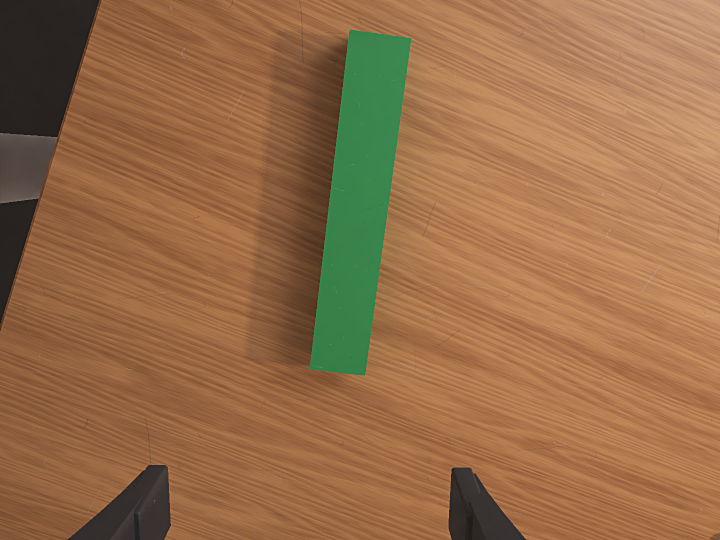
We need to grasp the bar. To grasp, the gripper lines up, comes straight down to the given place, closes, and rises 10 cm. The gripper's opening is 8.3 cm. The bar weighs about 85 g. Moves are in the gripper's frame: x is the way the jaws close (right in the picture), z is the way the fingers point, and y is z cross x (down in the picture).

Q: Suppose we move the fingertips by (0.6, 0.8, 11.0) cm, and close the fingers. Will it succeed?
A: No

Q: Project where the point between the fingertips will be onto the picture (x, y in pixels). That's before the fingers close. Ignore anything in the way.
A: (338, 379)
